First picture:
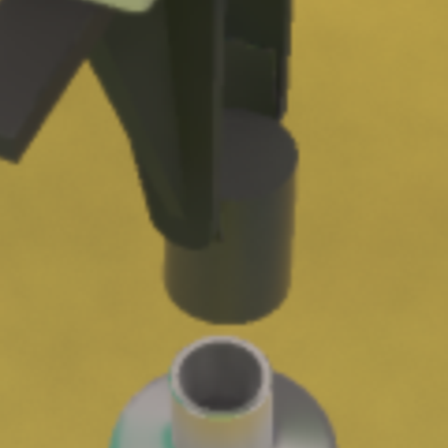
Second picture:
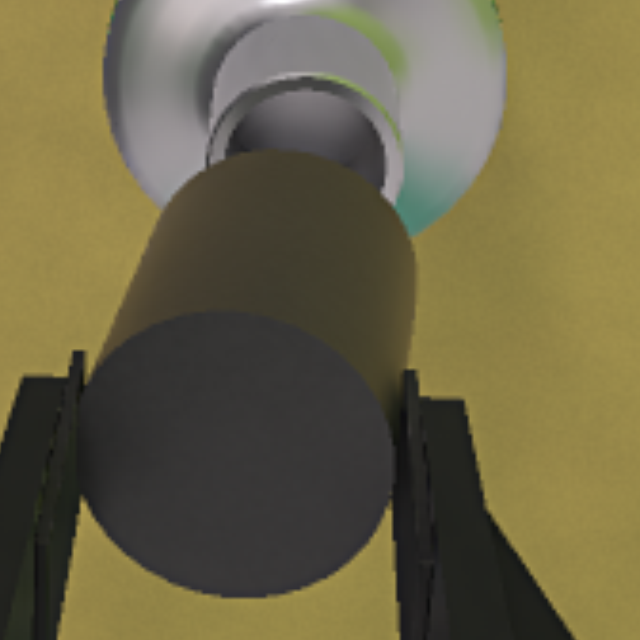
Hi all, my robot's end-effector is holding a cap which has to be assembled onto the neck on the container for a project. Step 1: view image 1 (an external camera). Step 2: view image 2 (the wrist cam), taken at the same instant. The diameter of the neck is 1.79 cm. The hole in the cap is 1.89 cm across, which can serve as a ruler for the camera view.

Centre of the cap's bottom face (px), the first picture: (227, 279)
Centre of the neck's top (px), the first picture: (220, 376)
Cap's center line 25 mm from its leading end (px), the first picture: (231, 172)
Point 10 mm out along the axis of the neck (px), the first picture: (219, 341)
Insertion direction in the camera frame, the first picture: [0.05, 0.69, 0.72]
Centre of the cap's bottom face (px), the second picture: (282, 275)
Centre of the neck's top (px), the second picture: (305, 167)
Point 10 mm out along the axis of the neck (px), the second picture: (305, 210)
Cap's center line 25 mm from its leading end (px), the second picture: (240, 427)
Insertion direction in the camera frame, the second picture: [0.02, -0.36, 0.93]
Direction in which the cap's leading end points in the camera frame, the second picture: [0.13, -0.36, 0.92]
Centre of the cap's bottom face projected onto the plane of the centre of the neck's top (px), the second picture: (284, 158)
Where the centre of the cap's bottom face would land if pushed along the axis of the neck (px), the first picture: (229, 369)
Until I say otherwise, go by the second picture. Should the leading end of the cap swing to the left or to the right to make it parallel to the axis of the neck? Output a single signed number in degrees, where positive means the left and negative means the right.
6
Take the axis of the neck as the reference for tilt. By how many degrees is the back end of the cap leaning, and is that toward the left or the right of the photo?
6°, toward the left.
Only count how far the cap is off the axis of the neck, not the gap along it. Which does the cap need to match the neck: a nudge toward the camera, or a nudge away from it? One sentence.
It needs a nudge away from the camera.
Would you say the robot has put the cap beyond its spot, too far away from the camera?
No
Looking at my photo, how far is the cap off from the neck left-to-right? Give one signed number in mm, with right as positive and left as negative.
-1.9 mm
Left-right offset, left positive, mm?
1.9 mm
